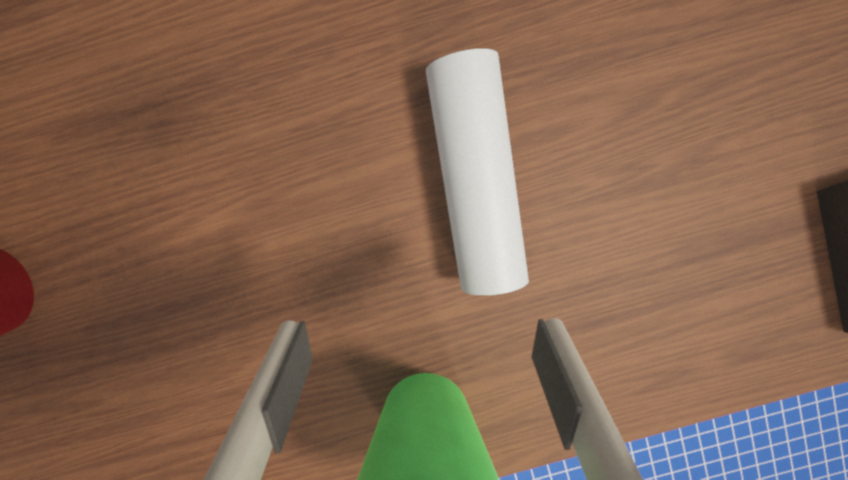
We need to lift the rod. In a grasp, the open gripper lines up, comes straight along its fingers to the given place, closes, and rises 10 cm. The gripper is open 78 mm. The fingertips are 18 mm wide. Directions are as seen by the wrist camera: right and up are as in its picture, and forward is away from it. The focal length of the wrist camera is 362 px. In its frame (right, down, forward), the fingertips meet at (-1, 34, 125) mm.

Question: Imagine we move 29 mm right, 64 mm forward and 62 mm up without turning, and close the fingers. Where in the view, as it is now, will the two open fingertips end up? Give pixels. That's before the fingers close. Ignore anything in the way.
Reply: (404, 187) and (553, 186)

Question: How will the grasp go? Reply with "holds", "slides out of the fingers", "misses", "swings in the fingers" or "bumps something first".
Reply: slides out of the fingers

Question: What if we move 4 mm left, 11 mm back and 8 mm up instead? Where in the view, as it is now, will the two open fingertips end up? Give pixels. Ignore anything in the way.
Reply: (285, 325) and (532, 323)

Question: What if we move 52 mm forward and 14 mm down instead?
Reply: (342, 340) and (502, 338)

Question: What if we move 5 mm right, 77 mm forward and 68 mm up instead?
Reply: (362, 180) and (501, 179)

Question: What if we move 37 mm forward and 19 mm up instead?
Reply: (335, 273) and (509, 272)

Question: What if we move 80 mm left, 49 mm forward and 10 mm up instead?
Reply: (174, 290) and (337, 289)

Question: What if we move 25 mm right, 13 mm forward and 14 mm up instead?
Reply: (385, 294) and (588, 293)
